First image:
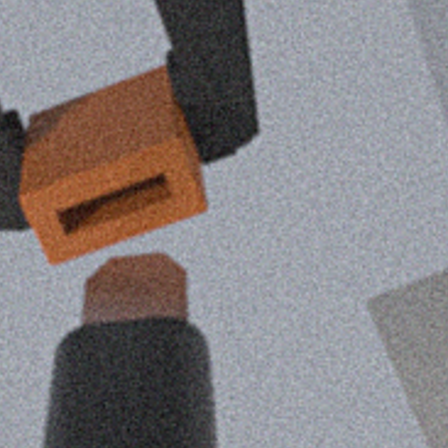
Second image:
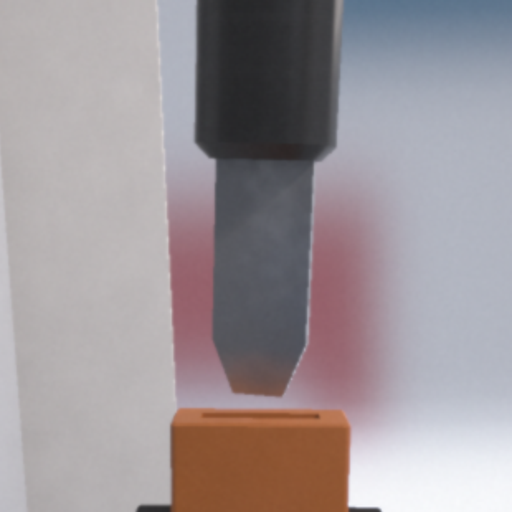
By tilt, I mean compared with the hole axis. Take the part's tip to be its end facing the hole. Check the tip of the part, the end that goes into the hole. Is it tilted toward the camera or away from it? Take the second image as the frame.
Away from it
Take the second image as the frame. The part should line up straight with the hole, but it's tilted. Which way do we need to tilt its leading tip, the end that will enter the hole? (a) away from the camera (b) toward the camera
b
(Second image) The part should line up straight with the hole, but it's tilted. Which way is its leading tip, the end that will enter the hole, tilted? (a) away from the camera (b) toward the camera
a
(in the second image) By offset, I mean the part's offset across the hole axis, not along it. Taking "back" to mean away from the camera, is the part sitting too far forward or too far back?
too far back
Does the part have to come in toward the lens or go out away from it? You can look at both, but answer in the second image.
in
